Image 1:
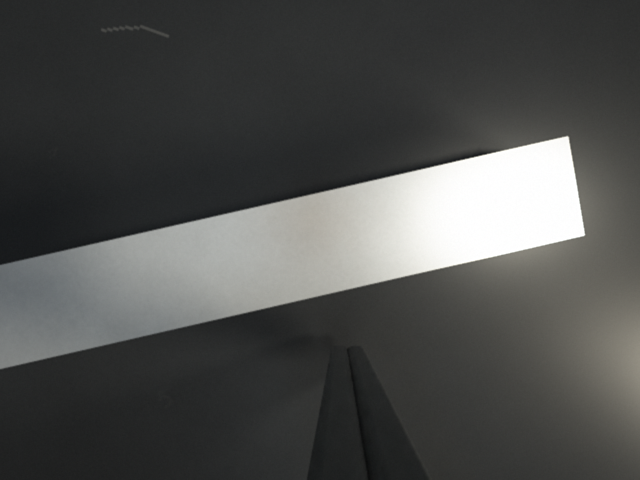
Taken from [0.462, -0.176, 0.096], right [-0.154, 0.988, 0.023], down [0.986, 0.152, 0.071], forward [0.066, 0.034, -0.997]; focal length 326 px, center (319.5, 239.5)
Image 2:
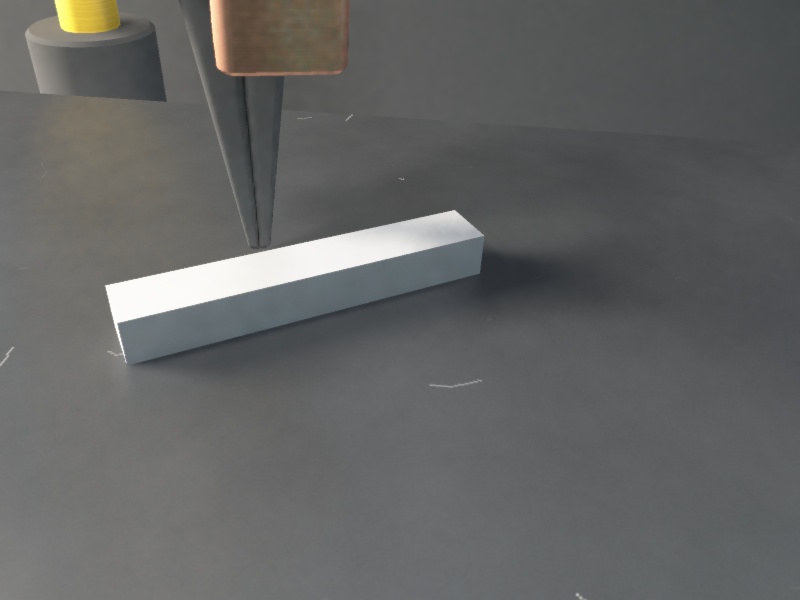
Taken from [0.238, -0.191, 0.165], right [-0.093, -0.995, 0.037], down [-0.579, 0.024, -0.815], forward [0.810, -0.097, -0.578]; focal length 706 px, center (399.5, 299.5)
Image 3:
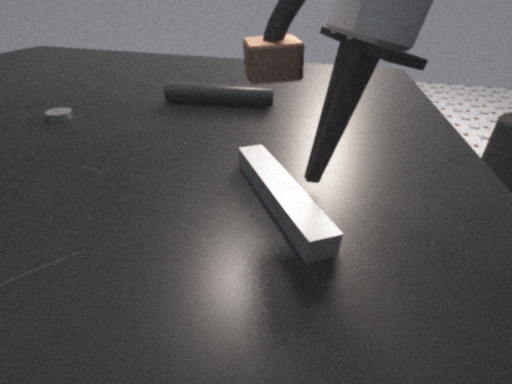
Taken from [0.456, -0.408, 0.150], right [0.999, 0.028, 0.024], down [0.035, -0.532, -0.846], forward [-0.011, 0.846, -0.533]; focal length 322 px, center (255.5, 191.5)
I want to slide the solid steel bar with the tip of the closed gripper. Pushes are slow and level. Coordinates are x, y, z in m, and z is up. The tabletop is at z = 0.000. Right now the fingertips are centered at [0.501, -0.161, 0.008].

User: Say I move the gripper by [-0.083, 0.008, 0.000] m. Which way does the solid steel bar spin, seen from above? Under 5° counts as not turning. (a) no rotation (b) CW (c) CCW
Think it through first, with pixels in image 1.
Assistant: The push goes from [346, 362] to [426, 63].
In image 1, it goes mostly up.
The center of mass is at [284, 249].
The push's line passes right of the center of mass.
Pushing up, right of the center of mass, turns it counterclockwise.
Answer: c

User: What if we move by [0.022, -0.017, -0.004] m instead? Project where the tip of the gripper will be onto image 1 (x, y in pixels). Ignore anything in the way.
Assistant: [275, 419]

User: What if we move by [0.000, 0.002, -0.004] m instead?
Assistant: [352, 357]
